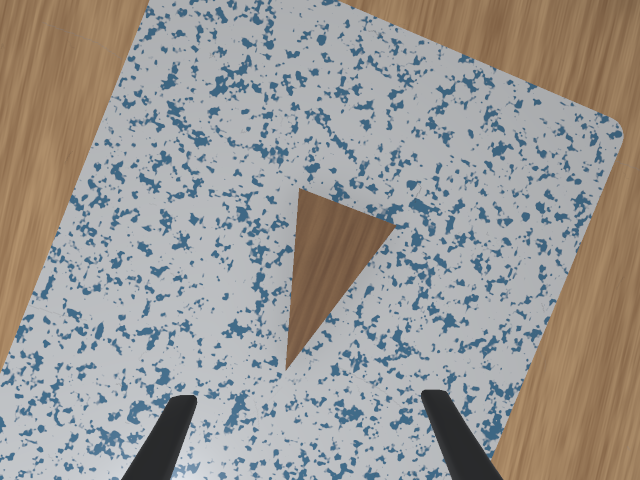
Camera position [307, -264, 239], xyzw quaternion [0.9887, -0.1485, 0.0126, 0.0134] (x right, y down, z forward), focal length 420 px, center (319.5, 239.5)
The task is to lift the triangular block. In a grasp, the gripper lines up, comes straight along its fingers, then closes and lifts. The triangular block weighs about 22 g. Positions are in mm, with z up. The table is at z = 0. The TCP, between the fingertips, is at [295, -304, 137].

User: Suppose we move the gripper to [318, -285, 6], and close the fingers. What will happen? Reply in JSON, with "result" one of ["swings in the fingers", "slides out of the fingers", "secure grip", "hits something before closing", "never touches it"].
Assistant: {"result": "secure grip"}
